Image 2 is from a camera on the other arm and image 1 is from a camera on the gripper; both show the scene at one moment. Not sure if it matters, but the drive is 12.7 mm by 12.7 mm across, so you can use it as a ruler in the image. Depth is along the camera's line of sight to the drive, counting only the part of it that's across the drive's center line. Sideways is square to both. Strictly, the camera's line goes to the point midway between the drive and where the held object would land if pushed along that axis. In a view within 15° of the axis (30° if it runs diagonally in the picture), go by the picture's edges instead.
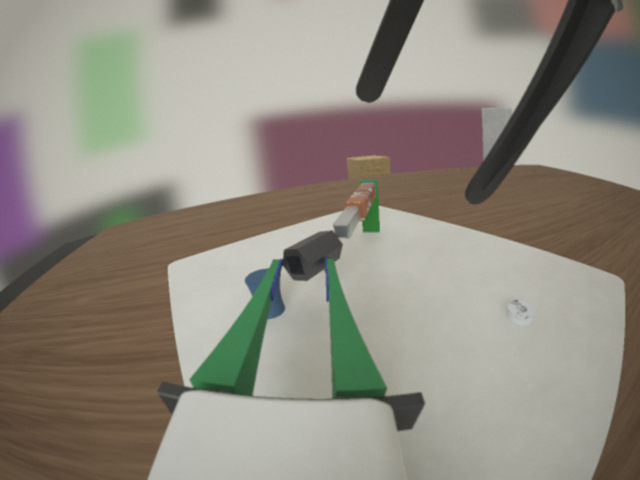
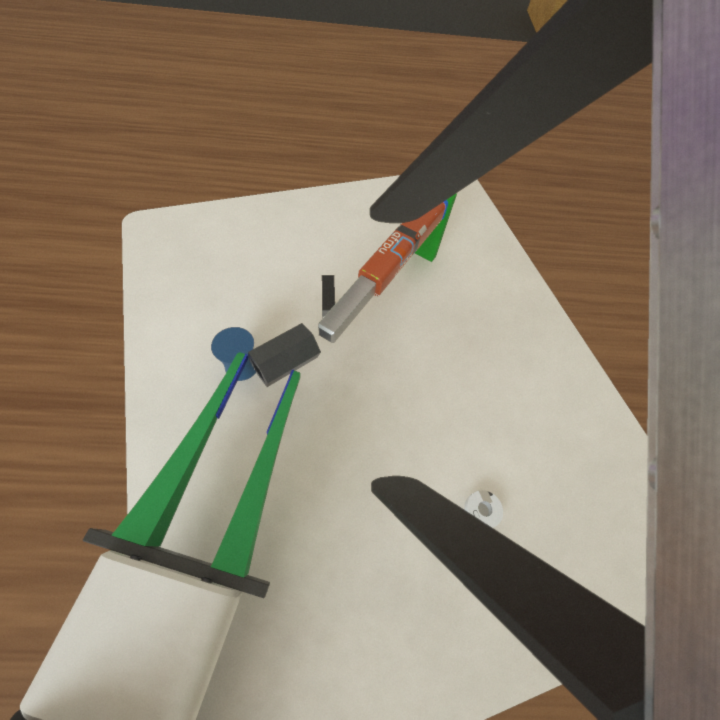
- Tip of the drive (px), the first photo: (341, 231)
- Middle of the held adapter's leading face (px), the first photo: (329, 244)
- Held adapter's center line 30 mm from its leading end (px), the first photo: (303, 260)
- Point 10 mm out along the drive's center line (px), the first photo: (337, 236)
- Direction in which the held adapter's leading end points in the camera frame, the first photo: [0.60, -0.33, 0.72]
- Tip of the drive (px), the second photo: (324, 335)
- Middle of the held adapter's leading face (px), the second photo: (310, 340)
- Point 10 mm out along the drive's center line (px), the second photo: (315, 345)
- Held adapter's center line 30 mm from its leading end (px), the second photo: (270, 363)
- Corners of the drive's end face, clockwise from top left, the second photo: (318, 326), (331, 334), (331, 343), (318, 335)
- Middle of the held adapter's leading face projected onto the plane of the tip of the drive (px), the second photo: (314, 335)
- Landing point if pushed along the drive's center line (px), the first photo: (331, 242)

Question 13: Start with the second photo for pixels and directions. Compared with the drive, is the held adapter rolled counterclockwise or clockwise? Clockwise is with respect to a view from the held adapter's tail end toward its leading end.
Counterclockwise

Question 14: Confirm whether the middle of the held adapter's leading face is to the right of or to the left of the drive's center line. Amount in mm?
Left, 4.9 mm

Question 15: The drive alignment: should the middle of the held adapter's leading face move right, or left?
Right

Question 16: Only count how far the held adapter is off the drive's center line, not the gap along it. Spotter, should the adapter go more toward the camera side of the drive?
Yes

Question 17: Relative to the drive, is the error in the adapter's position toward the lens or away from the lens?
Away from the lens

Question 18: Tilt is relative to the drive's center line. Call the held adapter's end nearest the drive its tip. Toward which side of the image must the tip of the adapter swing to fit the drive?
Left

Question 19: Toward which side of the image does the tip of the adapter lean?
Right
